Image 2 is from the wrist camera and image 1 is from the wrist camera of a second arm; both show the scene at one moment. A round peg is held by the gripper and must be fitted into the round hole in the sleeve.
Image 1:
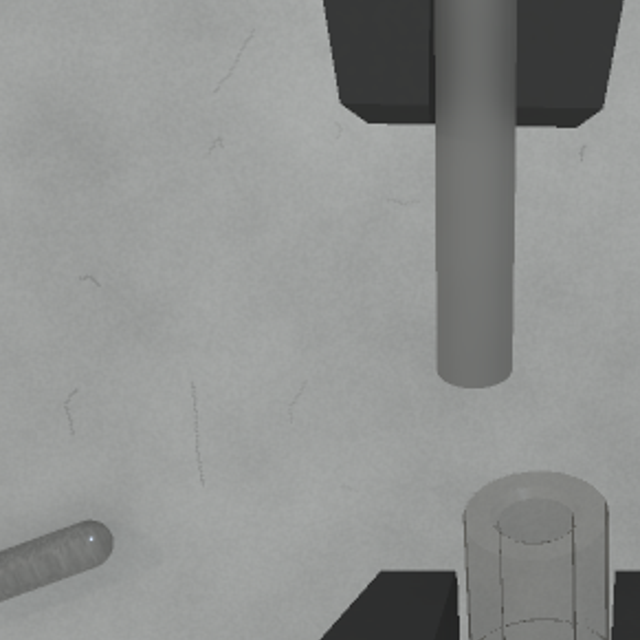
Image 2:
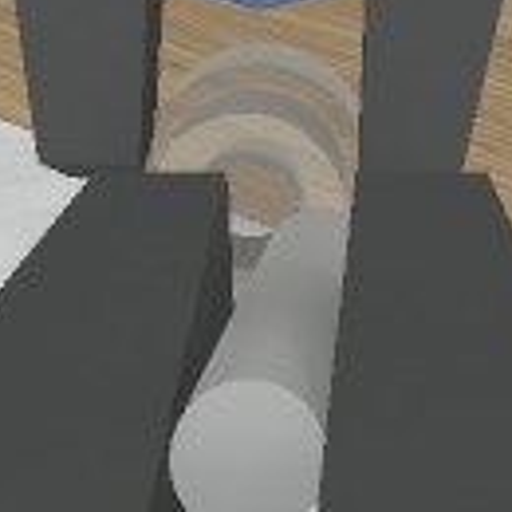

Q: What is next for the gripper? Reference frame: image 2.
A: Swing the round peg's tail end 2 deg right, pivoting on its tip. Shift the round peg 4.5 mm left and 0.8 mm up in the image. Then slide it straight in.
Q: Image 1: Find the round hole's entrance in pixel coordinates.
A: x=536, y=513
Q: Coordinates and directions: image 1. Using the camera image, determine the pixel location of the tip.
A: x=474, y=368
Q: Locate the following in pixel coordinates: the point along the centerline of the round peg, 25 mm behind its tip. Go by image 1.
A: x=476, y=67
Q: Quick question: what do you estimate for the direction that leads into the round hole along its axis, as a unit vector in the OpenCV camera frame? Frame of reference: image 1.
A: [0.00, 0.91, 0.42]
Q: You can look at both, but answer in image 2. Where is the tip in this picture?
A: x=320, y=263
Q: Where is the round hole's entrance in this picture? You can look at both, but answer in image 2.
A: x=244, y=217
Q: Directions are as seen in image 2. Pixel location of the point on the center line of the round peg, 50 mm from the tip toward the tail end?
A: x=249, y=457
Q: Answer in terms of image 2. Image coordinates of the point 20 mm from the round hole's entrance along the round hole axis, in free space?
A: x=230, y=267
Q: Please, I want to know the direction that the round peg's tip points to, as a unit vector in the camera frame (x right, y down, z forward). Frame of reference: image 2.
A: [0.02, 0.09, 1.00]
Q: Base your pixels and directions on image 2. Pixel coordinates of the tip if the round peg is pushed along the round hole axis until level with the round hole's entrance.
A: x=322, y=230
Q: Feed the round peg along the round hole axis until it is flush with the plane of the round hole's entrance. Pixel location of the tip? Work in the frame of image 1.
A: x=480, y=509
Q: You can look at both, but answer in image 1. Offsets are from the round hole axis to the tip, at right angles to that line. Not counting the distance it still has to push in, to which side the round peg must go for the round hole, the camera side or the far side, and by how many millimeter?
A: To the camera side, 1.0 mm.
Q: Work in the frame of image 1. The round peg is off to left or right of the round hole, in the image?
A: Left
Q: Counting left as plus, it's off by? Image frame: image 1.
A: 4.4 mm
